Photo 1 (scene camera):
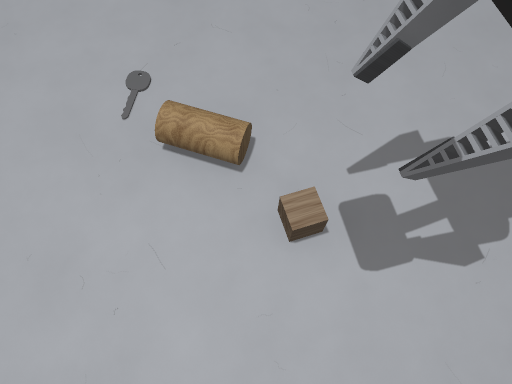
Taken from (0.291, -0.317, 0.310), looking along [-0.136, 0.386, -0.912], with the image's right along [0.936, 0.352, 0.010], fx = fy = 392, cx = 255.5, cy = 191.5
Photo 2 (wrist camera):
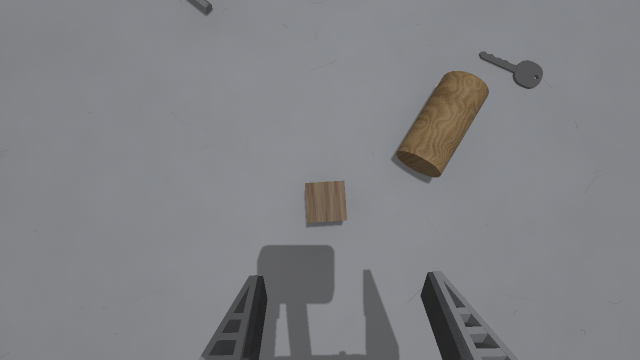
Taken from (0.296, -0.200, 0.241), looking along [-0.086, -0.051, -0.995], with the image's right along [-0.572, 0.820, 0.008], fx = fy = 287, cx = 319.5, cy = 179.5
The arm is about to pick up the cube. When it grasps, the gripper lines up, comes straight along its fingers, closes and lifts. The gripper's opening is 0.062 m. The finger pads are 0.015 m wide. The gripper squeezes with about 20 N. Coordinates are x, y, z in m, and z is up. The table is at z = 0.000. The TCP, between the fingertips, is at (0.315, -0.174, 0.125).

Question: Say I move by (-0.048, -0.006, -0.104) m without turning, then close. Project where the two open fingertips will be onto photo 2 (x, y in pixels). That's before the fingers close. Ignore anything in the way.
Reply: (321, 192) and (401, 190)

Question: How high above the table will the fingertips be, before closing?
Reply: 0.021 m

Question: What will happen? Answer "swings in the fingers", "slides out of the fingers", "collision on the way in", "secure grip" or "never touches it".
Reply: collision on the way in

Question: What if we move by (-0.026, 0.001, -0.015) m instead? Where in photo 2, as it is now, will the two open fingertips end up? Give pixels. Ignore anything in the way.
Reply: (308, 230) and (444, 227)

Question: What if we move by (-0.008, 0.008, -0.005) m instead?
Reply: (296, 278) and (446, 275)

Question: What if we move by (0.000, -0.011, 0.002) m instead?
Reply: (241, 271) and (400, 267)

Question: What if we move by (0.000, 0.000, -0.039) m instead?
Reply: (279, 267) and (396, 264)

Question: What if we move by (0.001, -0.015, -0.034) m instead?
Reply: (253, 253) and (373, 250)

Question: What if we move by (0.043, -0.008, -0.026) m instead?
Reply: (208, 339) and (340, 336)
